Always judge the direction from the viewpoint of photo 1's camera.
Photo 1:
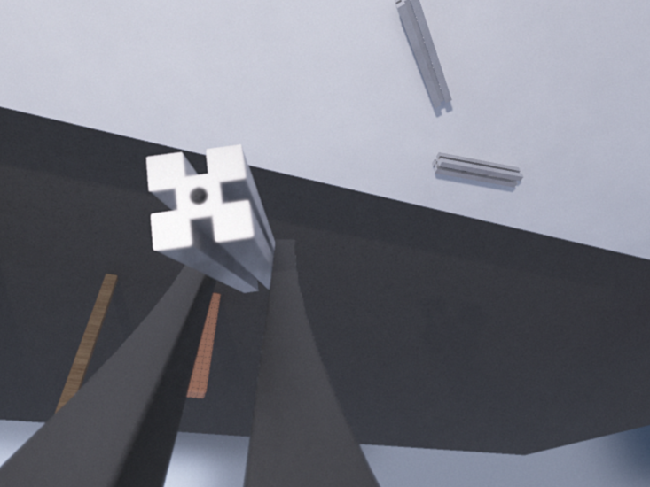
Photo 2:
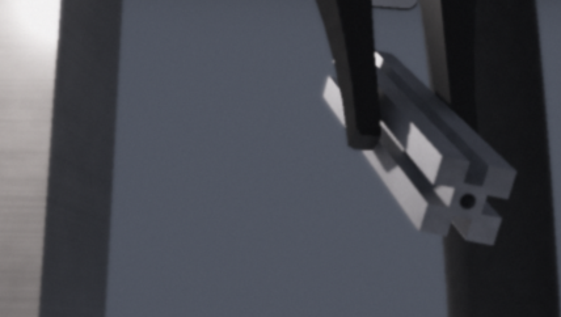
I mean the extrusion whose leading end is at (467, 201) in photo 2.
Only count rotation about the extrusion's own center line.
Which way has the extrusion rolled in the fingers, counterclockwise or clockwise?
Counterclockwise

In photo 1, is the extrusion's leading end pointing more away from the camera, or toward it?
Away

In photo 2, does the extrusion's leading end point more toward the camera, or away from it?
Toward
